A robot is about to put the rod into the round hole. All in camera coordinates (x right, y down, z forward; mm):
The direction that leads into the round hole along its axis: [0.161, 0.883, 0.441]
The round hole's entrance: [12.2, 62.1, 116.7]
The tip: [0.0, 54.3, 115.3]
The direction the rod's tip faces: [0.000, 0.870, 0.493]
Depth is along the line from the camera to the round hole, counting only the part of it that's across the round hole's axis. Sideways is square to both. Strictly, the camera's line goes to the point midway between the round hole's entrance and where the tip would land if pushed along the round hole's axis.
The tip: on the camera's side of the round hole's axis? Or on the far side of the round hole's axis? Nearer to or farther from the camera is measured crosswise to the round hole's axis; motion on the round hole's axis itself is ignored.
Far side

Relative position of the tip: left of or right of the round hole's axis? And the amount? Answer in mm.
Left, 10.4 mm

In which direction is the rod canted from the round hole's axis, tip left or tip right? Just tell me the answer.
Left

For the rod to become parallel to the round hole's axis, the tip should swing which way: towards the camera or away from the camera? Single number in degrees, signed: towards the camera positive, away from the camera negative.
4
